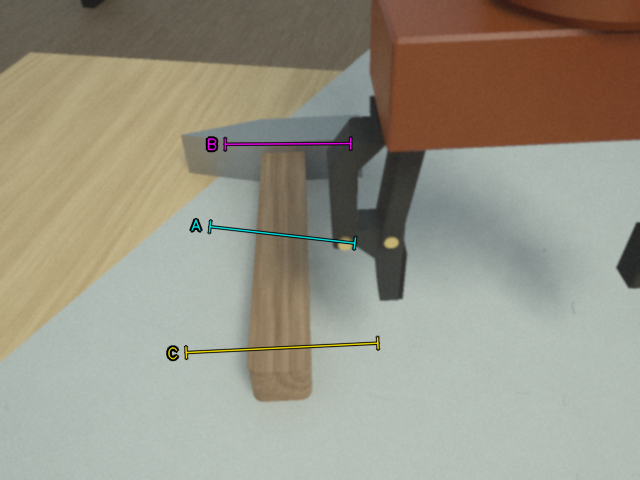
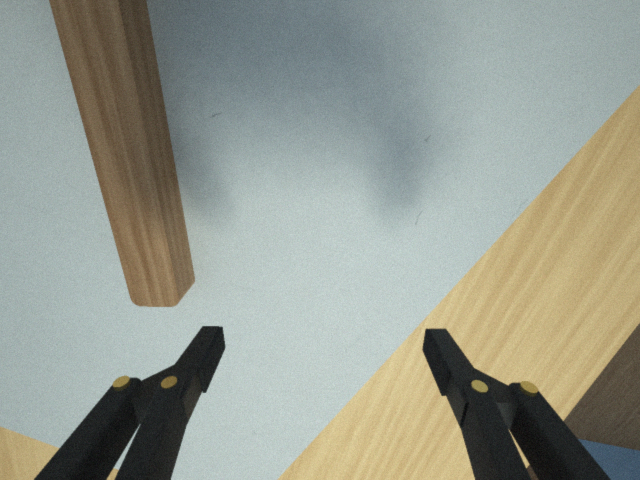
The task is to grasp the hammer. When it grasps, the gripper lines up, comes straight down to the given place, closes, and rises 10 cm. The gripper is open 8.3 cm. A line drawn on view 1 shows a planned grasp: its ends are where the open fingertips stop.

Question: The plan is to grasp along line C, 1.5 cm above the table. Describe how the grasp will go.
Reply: It swings in the fingers, since they grip too far from its center of mass.
